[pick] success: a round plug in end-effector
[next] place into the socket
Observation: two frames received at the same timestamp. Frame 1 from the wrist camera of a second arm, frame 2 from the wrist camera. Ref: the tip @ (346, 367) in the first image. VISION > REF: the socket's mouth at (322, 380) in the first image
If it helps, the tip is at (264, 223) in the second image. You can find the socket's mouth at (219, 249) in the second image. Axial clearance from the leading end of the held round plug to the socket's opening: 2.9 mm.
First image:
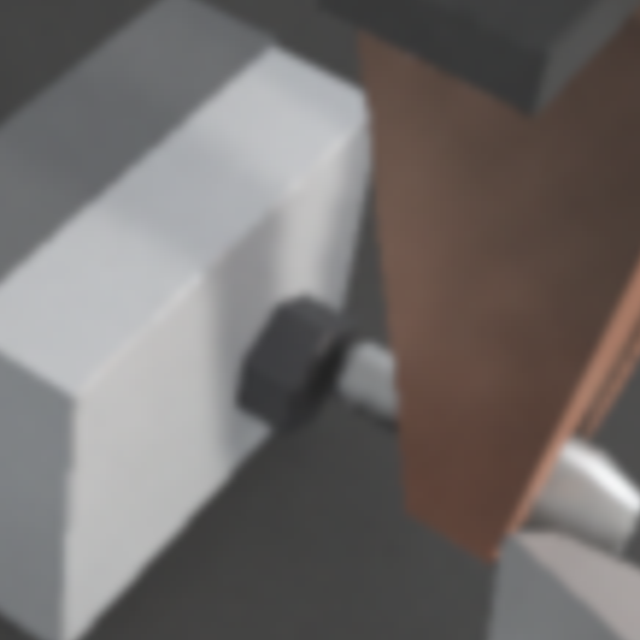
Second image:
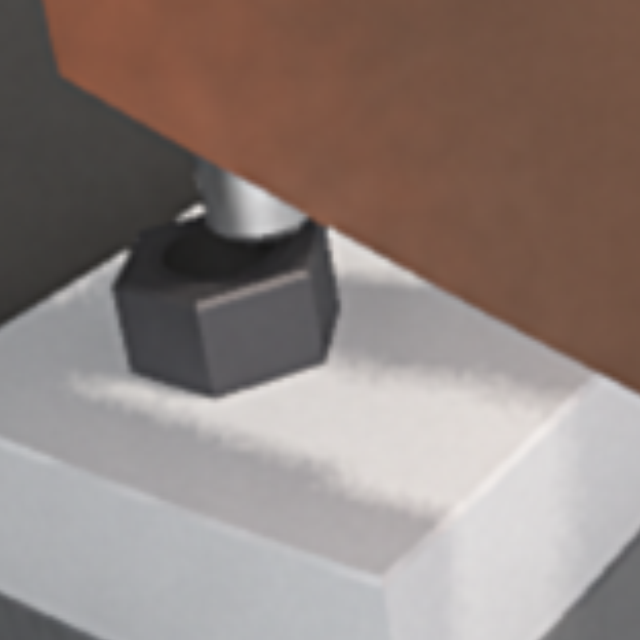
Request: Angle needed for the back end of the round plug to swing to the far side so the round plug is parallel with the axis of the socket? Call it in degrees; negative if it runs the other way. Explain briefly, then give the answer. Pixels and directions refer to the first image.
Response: If it were straight, the round plug would be seen about 74° from end-on
It's seen about 75° from end-on
Its back end leans 75 - 74 = 1° to the far side, so its tip points to the near side
=> -1
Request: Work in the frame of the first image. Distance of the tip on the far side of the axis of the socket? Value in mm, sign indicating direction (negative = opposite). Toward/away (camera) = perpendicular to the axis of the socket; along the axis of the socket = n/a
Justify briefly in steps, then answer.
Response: The first image: tip at (346, 367), socket at (322, 380)
The second image: tip at (264, 223), socket at (219, 249)
Let g be the gap along the axis, d the offset away from the first image's camera, and s the offset downward in the first image
s ≈ -2.7 mm
In the first image it looks 1.7 mm out along the axis: 0.96 g + 0.28 d = 1.7
In the second image it looks 3.5 mm across the axis (right is positive): -0.99 d + 0.1 s = 3.5
Solving: g = 2.9 mm, d = -3.8 mm
=> -3.8
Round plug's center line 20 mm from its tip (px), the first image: (488, 447)
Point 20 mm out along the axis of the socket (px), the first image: (459, 461)
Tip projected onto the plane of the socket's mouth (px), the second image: (270, 258)
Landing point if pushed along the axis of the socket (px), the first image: (326, 356)
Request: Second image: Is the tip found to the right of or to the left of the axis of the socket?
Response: Right
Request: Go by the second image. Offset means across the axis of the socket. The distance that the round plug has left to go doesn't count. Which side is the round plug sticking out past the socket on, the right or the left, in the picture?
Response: right
